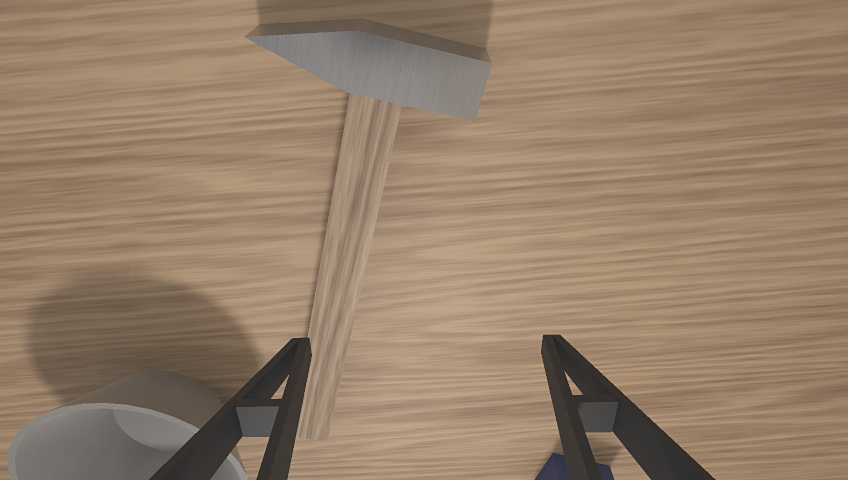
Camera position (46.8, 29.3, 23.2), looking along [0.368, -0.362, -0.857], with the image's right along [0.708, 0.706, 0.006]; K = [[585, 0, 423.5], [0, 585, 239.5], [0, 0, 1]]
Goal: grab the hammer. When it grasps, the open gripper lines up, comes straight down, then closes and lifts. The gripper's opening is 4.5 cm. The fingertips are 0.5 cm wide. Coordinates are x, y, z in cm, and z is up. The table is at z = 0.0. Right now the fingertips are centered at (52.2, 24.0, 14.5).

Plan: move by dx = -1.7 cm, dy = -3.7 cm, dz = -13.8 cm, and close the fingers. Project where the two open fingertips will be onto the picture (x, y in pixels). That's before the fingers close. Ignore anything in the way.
(274, 145) and (384, 144)

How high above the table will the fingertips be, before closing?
0.7 cm

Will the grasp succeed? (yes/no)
no
